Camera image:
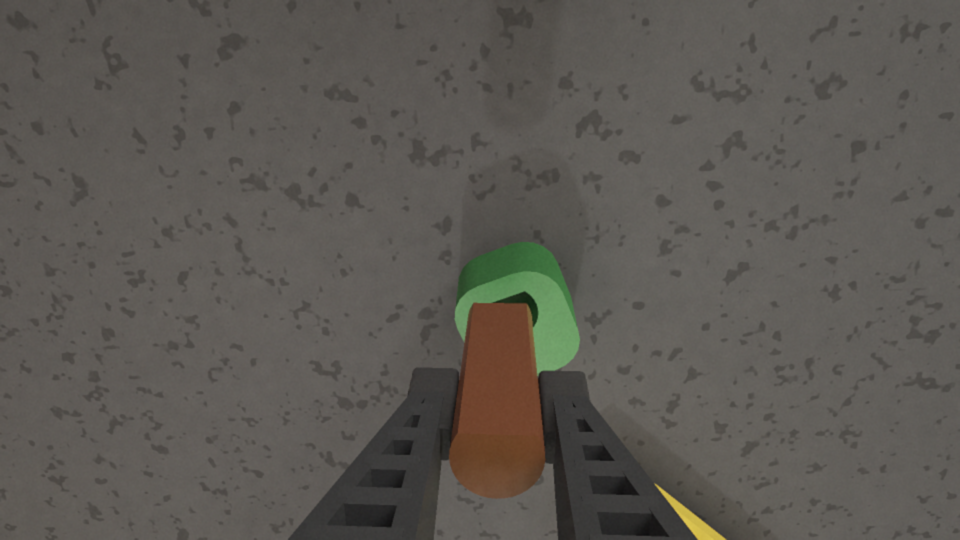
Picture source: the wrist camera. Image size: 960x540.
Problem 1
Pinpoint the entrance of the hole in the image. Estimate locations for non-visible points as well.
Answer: (507, 313)
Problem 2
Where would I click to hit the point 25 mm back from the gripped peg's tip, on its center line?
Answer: (498, 367)
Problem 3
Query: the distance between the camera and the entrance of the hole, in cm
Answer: 17.7 cm
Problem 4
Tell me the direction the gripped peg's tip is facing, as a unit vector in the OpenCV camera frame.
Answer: [0.05, -0.32, 0.94]
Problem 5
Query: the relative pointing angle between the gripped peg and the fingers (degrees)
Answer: 6
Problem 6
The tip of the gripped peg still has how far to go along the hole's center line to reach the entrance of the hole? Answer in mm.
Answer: 12.2 mm
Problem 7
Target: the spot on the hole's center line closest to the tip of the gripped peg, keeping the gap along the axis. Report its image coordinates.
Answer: (508, 338)
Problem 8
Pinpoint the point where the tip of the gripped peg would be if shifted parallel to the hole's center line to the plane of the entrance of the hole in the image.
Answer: (499, 295)
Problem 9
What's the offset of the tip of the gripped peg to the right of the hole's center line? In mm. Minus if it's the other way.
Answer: -2.1
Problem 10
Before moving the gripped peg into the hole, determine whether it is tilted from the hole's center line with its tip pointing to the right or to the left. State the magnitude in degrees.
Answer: 1° right
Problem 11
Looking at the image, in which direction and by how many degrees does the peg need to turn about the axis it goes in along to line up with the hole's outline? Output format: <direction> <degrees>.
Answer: counterclockwise 22
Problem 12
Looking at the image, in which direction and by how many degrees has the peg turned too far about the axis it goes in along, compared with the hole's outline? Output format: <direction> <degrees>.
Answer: clockwise 22
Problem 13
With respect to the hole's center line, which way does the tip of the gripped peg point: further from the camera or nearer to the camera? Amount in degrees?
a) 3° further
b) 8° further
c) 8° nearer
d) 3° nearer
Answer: b
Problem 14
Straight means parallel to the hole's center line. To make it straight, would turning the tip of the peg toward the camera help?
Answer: Yes
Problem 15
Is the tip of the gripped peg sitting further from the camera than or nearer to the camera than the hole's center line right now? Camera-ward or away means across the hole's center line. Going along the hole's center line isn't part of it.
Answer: Nearer
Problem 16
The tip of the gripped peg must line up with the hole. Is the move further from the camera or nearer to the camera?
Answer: Further
